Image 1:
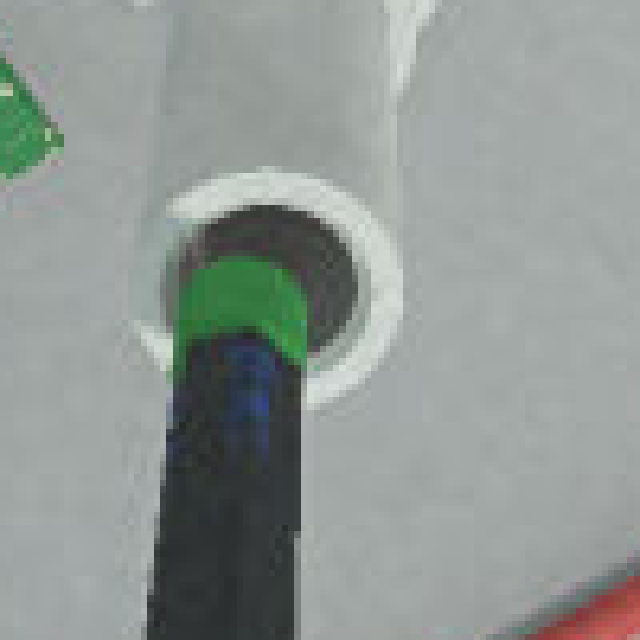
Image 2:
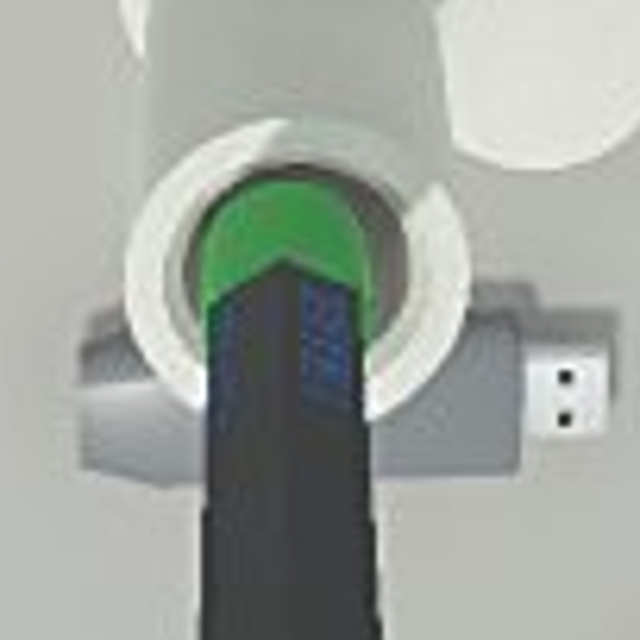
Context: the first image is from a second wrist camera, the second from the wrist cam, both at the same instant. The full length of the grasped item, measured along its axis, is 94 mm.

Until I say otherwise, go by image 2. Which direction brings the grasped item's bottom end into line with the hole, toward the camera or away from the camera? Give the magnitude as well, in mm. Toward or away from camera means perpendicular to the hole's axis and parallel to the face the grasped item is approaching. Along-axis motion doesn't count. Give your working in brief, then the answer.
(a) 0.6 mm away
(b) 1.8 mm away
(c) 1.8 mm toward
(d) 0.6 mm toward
Image 2: leading end at [285, 249], hole at [297, 279]
Image 1: leading end at [242, 307], hole at [267, 293]
Let g be the gap along the axis, d the offset away from image 2's camera, and s the offset to the right in image 2
s ≈ -0.6 mm
In image 2 it looks -1.5 mm out along the axis: 0.45 g + 0.89 d = -1.5
In image 1 it looks 1.0 mm out along the axis: 0.49 g - 0.22 d - 0.84 s = 1.0
Solving: g = 0.2 mm, d = -1.8 mm
So: b
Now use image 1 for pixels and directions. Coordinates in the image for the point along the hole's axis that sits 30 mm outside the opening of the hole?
[252, 567]
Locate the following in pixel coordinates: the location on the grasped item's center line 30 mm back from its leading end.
[223, 583]
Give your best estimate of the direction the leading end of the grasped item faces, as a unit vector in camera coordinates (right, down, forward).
[0.01, -0.32, 0.95]
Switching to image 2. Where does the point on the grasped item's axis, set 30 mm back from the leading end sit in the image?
[291, 567]
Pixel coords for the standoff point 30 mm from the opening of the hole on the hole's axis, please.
[306, 601]
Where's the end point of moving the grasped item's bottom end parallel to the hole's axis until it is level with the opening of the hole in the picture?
[285, 247]
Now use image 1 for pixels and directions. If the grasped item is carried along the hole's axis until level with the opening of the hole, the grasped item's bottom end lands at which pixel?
[242, 305]
